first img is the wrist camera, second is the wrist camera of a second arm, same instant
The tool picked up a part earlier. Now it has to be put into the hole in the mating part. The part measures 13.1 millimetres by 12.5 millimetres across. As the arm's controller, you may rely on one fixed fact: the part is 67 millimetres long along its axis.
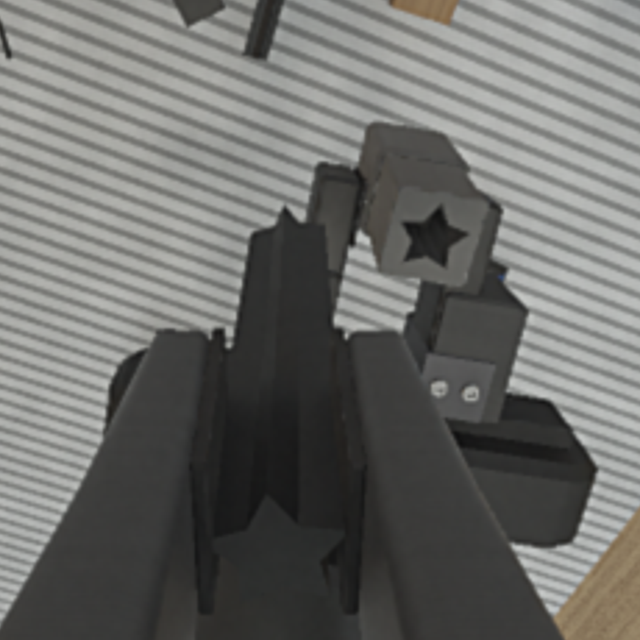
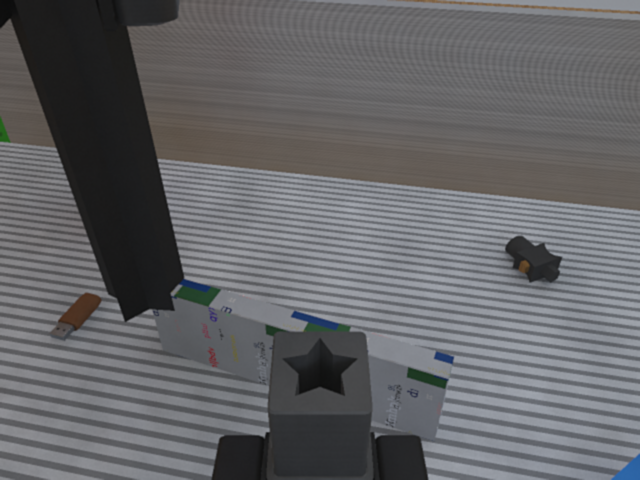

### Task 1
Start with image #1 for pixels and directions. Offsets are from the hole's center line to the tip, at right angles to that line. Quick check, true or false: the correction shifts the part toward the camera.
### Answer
False
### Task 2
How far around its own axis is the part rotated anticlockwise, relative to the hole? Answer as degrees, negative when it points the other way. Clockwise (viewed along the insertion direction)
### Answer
18
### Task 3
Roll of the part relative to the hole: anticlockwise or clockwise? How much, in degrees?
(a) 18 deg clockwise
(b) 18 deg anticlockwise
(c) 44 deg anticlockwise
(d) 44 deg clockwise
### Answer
b
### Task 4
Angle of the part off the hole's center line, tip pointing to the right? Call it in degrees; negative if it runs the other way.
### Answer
1
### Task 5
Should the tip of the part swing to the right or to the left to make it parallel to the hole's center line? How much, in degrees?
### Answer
left, 1 deg
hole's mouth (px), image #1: (432, 238)
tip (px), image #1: (289, 239)
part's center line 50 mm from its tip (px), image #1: (282, 426)
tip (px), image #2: (147, 294)
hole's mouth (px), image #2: (319, 368)
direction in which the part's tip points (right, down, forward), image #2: [0.02, 0.78, 0.62]
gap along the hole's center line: 17.4 mm
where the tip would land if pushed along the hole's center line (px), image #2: (165, 360)
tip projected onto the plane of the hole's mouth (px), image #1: (289, 204)
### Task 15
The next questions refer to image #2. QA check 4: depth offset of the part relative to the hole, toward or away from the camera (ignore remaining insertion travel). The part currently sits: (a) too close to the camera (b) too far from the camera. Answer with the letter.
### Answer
b
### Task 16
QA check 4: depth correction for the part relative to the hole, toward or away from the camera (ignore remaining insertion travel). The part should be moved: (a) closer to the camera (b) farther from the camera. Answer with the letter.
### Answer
a
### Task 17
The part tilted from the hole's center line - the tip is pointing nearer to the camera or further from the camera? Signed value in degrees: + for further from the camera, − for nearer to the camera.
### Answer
0
